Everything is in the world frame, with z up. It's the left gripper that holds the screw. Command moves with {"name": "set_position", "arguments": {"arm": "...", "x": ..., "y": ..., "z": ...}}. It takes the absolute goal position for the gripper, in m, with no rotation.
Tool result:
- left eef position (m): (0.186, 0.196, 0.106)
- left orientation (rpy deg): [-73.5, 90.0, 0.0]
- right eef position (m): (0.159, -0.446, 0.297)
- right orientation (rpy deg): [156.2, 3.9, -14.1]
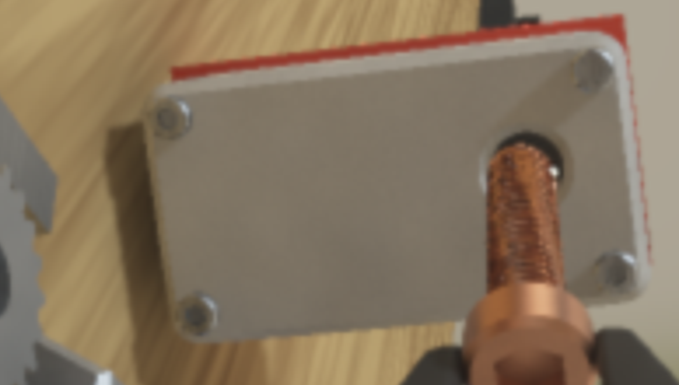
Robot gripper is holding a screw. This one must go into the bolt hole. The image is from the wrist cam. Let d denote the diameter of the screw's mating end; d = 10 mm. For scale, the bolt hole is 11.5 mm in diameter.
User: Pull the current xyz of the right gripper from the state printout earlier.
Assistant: (0.159, -0.446, 0.297)
